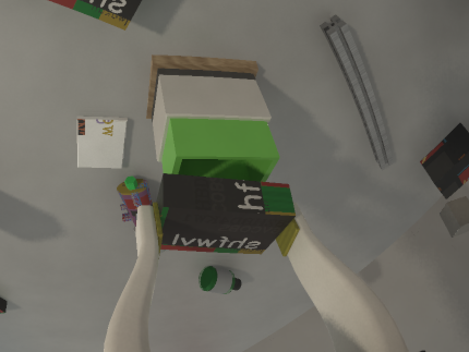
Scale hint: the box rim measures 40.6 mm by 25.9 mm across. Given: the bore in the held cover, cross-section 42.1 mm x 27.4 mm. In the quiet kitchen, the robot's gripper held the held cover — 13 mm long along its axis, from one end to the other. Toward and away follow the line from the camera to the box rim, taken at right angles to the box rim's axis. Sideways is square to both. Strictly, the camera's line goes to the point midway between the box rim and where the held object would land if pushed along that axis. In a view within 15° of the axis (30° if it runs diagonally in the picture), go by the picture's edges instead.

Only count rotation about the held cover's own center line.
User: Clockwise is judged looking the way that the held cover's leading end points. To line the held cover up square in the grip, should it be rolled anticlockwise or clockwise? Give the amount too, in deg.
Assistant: Anticlockwise, 1°

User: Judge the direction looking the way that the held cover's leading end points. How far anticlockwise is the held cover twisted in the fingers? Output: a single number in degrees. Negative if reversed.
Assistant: -1
